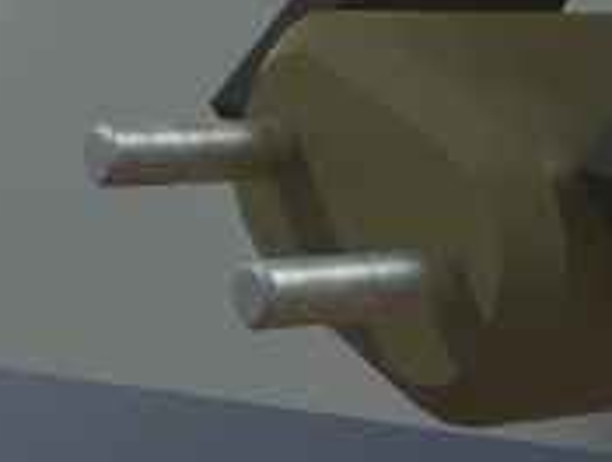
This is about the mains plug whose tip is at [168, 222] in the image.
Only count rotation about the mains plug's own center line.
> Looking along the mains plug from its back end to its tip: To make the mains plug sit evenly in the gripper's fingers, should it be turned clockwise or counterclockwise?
clockwise

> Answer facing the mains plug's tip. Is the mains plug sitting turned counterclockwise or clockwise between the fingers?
clockwise

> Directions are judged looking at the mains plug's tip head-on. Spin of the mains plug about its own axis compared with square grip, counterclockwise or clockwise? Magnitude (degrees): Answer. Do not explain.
20° clockwise

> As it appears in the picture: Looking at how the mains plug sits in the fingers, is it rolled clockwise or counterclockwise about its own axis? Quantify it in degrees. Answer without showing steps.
20° clockwise
